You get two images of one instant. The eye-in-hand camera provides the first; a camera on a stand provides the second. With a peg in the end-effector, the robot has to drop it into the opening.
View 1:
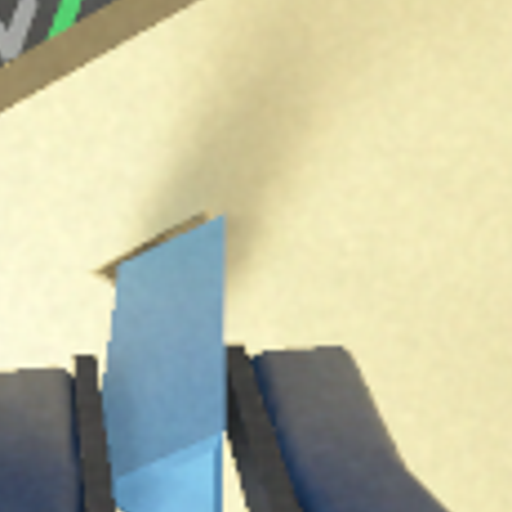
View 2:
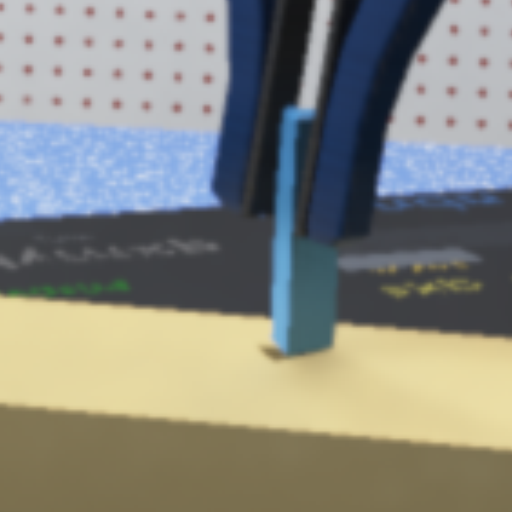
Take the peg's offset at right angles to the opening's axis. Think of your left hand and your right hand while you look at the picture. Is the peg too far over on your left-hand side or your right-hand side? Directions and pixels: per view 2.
It's too far over on the right-hand side.
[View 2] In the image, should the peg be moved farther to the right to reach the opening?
No
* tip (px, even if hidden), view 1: (188, 265)
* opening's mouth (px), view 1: (169, 274)
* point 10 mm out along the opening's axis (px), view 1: (166, 331)
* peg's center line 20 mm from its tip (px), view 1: (182, 386)
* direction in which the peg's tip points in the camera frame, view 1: [0.19, -0.26, 0.95]
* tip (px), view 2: (297, 351)
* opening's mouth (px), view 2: (285, 351)
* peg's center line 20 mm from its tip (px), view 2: (302, 212)
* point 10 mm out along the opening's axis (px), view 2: (287, 282)
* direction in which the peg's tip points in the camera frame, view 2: [-0.04, 1.00, 0.02]
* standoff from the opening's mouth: 0.2 mm
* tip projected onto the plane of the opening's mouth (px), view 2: (297, 352)
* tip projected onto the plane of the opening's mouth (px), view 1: (188, 264)
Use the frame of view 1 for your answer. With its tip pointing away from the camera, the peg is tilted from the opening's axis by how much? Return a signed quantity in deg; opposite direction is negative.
1
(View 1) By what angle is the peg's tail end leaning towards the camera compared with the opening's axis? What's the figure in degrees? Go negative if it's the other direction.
1
